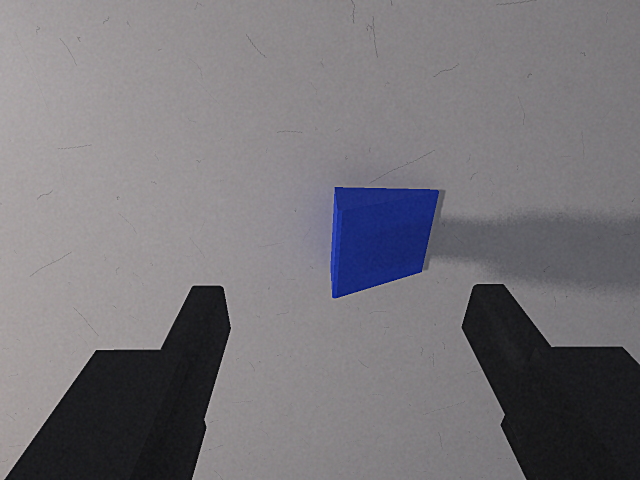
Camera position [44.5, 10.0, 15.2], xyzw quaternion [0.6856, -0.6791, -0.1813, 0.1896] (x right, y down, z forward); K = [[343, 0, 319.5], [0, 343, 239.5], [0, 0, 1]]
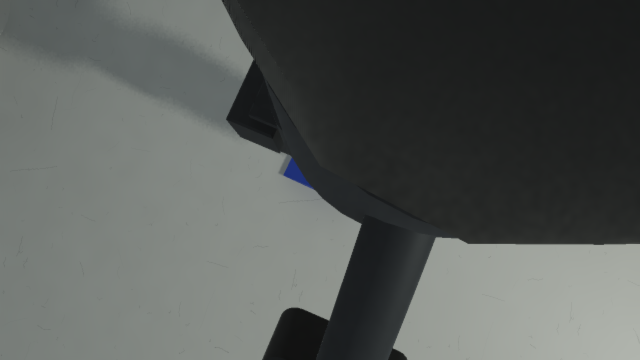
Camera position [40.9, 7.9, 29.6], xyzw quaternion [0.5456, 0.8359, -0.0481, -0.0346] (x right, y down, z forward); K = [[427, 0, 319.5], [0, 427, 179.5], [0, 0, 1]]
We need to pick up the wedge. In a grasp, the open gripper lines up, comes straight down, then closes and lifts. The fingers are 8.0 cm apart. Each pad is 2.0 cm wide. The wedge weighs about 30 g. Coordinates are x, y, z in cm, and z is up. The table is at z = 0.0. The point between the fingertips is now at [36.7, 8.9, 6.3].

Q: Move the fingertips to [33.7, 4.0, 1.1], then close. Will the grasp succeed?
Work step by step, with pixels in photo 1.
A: Open fingertips: [352, 283] and [507, 282]
Their height above the table: 1.1 cm
Way in: a finger hits the wedge at [337, 287].
Answer: No.

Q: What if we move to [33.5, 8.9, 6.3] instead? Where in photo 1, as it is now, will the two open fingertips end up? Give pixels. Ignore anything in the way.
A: [238, 370] and [446, 369]

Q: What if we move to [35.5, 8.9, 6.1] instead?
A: [233, 328] and [455, 326]
